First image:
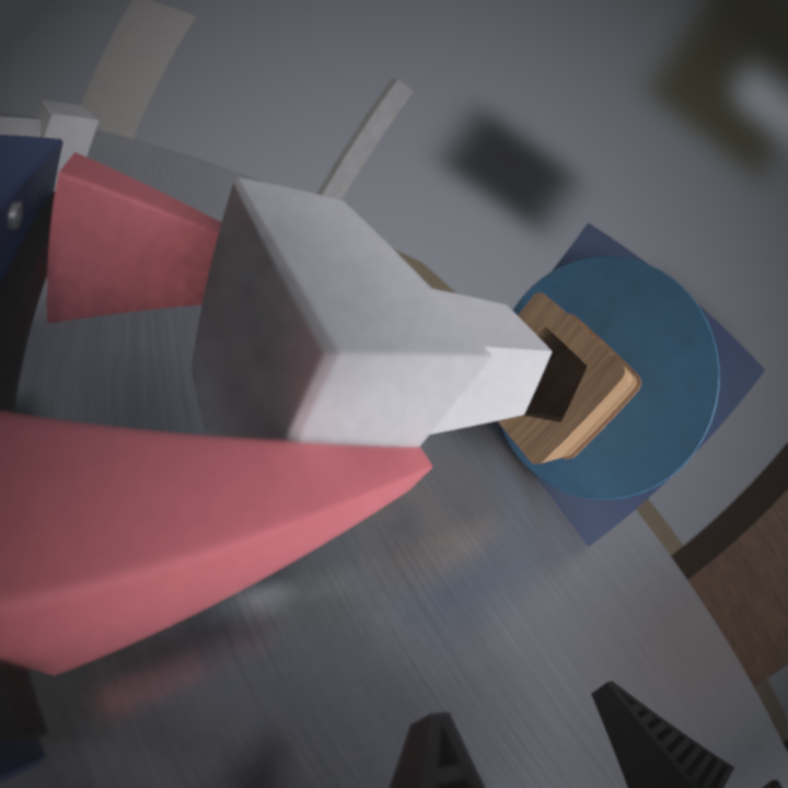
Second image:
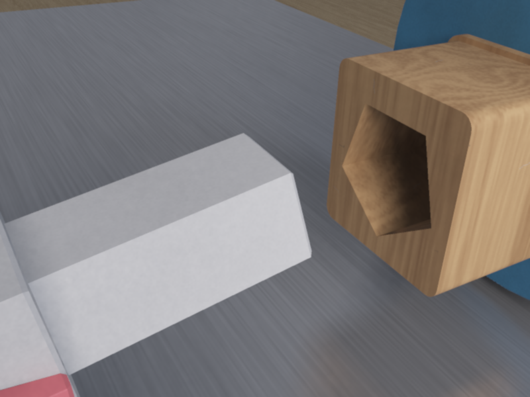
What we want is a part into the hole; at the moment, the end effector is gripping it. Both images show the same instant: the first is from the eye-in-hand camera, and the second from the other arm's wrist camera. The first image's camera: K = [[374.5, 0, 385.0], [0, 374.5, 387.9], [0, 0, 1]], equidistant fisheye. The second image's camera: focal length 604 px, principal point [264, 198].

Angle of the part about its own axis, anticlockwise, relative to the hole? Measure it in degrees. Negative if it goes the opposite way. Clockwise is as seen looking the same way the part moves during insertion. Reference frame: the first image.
-3
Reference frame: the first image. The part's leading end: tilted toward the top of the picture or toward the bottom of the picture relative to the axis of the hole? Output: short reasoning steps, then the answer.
Leading end at [503, 362]
50 mm back along its center line: [401, 361]
If it were straight, that would be at [414, 336]
The difference has a component of 28.5 px toward the bottom of the picture
At about 3.83 px/mm, that's 28.5 / 3.83 = 7.4 mm
Its rear end leans asin(7.4 / 50) = 9° that way, so its leading end points toward the top of the picture
=> Up
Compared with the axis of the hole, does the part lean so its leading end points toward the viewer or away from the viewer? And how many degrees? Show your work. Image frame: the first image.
If it were straight, the part would be seen about 28° from end-on
It's seen about 32° from end-on
Its rear end leans 32 - 28 = 4° away from the viewer, so its leading end points toward the viewer
=> 4 deg toward
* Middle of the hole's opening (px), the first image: [539, 376]
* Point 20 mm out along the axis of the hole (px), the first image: [522, 371]
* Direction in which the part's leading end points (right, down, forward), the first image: [0.77, -0.05, 0.64]
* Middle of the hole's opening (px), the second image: [385, 174]
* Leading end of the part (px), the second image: [274, 200]
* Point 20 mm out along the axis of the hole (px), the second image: [333, 188]
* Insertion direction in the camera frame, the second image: [0.87, -0.23, 0.44]
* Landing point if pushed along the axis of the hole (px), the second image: [386, 170]
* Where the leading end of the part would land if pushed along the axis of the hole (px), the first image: [542, 374]
